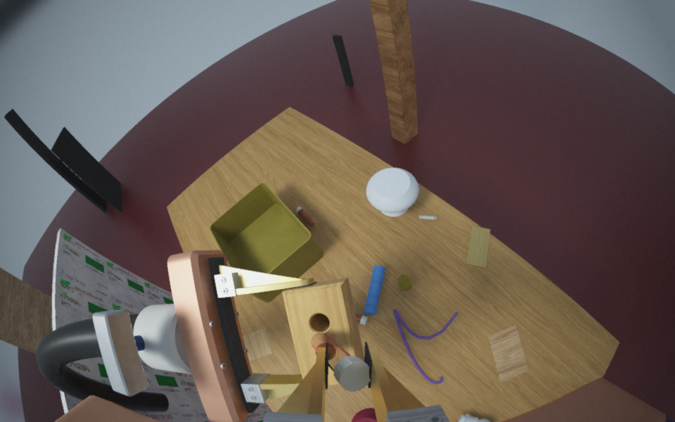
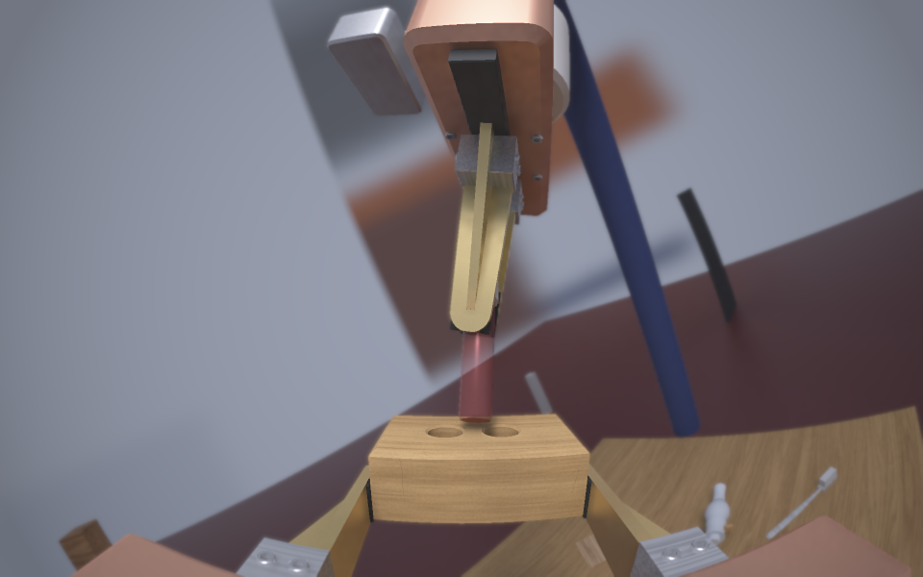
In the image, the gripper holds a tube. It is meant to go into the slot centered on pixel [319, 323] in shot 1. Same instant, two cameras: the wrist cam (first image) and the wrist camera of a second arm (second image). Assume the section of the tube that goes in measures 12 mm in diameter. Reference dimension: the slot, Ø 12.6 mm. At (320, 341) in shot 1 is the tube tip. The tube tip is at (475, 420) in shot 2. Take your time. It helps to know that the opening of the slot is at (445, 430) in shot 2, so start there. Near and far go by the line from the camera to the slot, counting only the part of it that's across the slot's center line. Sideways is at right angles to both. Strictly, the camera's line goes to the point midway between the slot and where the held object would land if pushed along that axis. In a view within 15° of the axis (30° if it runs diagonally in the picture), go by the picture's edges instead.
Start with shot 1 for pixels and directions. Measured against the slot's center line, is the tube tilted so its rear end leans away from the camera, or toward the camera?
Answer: toward

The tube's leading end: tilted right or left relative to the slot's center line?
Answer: left

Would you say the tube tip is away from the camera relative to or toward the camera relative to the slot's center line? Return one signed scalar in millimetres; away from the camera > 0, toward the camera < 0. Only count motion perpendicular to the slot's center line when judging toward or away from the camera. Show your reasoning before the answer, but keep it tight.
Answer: Shot 1: leading end at (320, 341), slot at (319, 323)
Shot 2: leading end at (475, 420), slot at (445, 430)
Let g be the gap along the axis, d the offset away from shot 1's camera, and s the offset to the right in shot 1
s ≈ 6.6 mm
In shot 1 it looks 9.1 mm out along the axis: 0.34 g + 0.94 d - 0.05 s = 9.1
In shot 2 it looks 3.6 mm out along the axis: 0.94 g - 0.24 d + 0.23 s = 3.6
Solving: g = 4.4 mm, d = 8.5 mm
=> +8.5
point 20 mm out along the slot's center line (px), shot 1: (312, 332)
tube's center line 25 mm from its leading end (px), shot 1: (333, 354)
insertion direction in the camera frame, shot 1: [0.14, 0.13, 0.98]
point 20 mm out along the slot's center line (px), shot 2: (444, 377)
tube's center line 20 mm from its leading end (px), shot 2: (477, 367)
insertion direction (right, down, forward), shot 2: [0.00, 1.00, -0.04]
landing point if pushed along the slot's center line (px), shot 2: (475, 431)
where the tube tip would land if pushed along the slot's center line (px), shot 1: (321, 339)

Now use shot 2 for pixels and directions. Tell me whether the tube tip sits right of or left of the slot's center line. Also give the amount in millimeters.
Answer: 10.7 mm right

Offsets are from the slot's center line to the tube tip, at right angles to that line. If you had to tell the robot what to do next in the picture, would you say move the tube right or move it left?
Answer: I'd say move it left.
